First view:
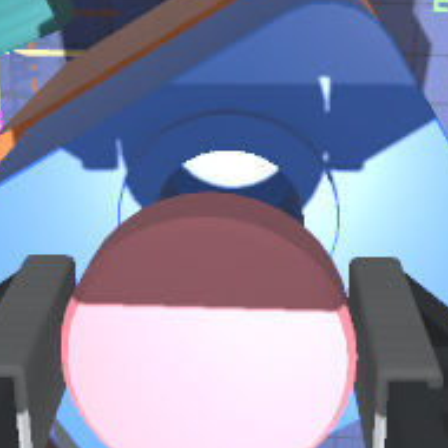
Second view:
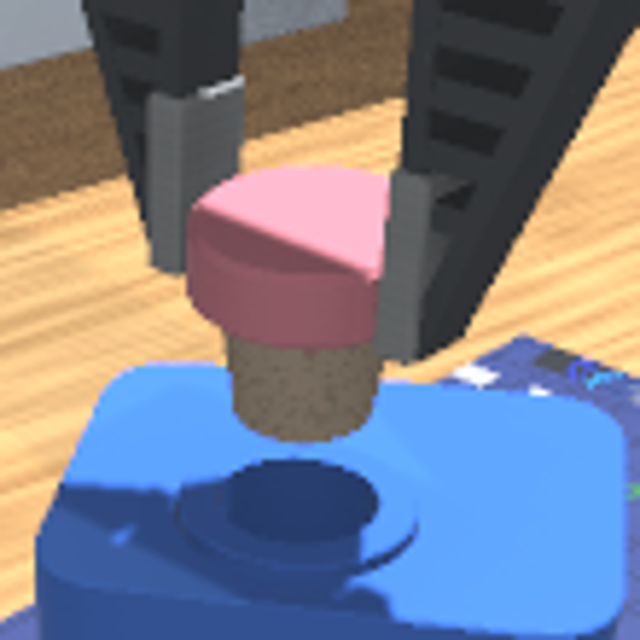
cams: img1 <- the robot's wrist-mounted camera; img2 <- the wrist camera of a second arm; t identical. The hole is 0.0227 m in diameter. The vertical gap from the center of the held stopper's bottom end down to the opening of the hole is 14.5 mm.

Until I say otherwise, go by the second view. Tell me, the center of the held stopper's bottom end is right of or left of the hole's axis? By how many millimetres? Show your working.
Leading end at (302, 405), hole at (297, 499)
Gap along the axis ≈ 14.5 mm
Pushed straight in, it lands at (296, 502)
Its miss has a component of 1.3 px left
Scale that way ≈ 7.29 px/mm
Offset = 1.3 / 7.29 = 0.2 mm
=> 0.2 mm left

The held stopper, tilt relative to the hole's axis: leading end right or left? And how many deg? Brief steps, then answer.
Leading end at (302, 405)
20 mm back along its center line: (310, 262)
If it were straight, that would be at (312, 257)
The difference has a component of 2.6 px left
At about 8.11 px/mm, that's 2.6 / 8.11 = 0.3 mm
Its back end leans asin(0.3 / 20) = 1° that way, so its leading end points right
=> 1° right

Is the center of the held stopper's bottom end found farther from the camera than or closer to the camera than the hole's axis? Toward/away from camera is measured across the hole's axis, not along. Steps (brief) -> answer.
The second view: leading end at (302, 405), hole at (297, 499)
The first view: leading end at (222, 260), hole at (228, 221)
Let g be the gap along the axis, d the offset away from the second view's camera, and s the offset to the right in the second view
s ≈ -0.2 mm
In the second view it looks 12.1 mm out along the axis: 0.86 g + 0.51 d = 12.1
In the first view it looks -0.5 mm across the axis (right is positive): 0.66 d - 0.76 s = -0.5
Solving: g = 14.7 mm, d = -1.0 mm
=> Closer

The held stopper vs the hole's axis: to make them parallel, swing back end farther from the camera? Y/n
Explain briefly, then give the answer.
Leading end at (302, 405)
20 mm back along its center line: (310, 262)
If it were straight, that would be at (312, 257)
The difference has a component of 4.4 px closer to the camera
At about 3.37 px/mm, that's 4.4 / 3.37 = 1.3 mm
Its back end leans asin(1.3 / 20) = 4° that way, so its leading end points farther from the camera
=> Yes

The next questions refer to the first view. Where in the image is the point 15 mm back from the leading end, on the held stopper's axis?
(214, 313)

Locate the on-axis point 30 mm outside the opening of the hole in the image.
(221, 329)

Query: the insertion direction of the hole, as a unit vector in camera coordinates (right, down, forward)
[0.02, -0.29, 0.96]

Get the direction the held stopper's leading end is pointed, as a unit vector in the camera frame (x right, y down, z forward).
[0.05, -0.23, 0.97]

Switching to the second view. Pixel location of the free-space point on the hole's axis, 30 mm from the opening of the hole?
(312, 289)

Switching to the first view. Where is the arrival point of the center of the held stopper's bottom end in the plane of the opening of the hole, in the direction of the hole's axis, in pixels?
(225, 216)
